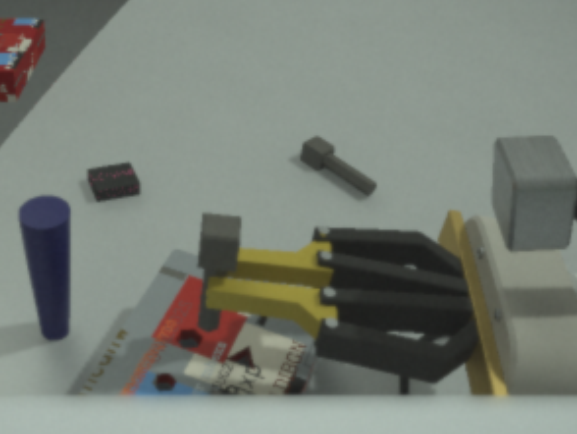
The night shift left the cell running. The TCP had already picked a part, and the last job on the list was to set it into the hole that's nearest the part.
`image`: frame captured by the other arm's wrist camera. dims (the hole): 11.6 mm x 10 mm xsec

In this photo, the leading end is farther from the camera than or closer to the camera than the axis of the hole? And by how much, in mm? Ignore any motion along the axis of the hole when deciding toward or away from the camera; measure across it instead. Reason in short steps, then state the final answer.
Leading end at (208, 323), hole at (189, 338)
Gap along the axis ≈ 12.9 mm
Pushed straight in, it lands at (205, 344)
Its miss has a component of 3.9 px closer to the camera
Scale that way ≈ 1.81 px/mm
Offset = 3.9 / 1.81 = 2.2 mm
Final answer: 2.2 mm closer
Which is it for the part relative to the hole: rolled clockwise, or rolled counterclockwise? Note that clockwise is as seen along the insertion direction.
Counterclockwise
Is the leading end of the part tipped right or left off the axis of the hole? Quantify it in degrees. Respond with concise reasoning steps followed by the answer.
Leading end at (208, 323)
50 mm back along its center line: (220, 230)
If it were straight, that would be at (220, 230)
The difference has a component of 0.0 px left
At about 2.82 px/mm, that's 0.0 / 2.82 = 0.0 mm
Its upper end leans asin(0.0 / 50) = 0° that way
Final answer: 0 deg
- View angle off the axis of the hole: 41 deg
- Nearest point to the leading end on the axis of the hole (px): (191, 317)
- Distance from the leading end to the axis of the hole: 7.3 mm
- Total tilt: 0 deg
